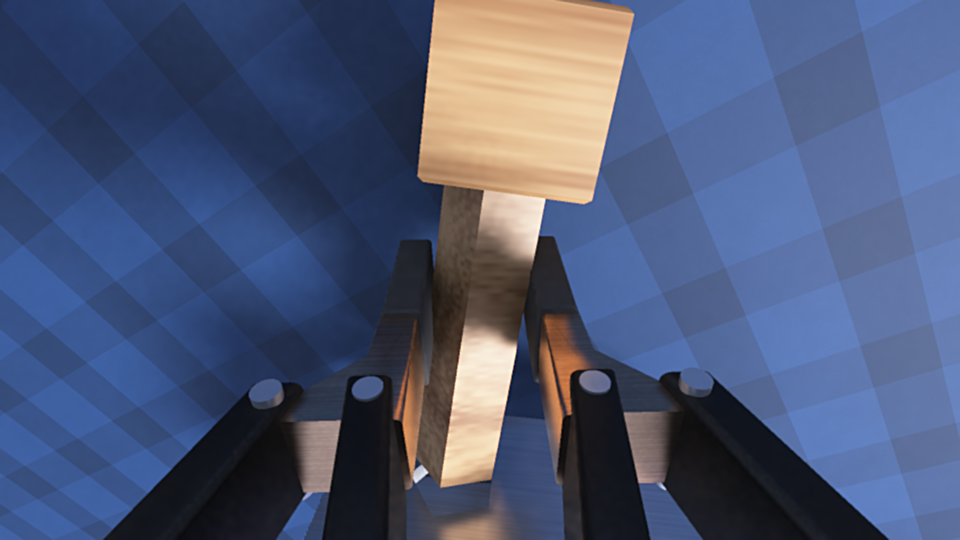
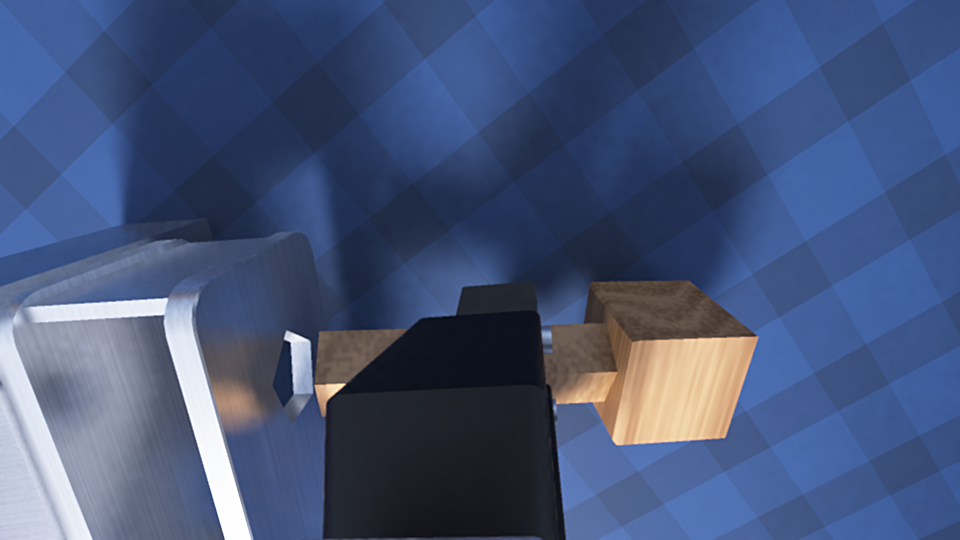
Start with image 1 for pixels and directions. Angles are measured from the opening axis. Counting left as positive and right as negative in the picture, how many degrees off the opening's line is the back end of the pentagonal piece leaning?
-7.7°
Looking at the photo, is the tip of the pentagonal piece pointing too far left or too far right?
It's pointing too far left.
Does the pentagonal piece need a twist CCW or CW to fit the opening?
It needs a 7.3° twist CW.
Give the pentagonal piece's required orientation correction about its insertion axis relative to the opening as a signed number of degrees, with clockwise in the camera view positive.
7.3°
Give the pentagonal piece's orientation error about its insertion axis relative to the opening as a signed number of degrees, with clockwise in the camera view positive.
-7.3°
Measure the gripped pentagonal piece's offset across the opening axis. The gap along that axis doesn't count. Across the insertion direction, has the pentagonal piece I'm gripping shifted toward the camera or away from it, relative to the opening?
It has shifted away from the camera.
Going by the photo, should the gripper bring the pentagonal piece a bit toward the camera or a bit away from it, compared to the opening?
A bit toward the camera, 1 mm.
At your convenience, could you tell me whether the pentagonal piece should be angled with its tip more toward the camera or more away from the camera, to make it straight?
Away
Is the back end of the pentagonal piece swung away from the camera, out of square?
Yes
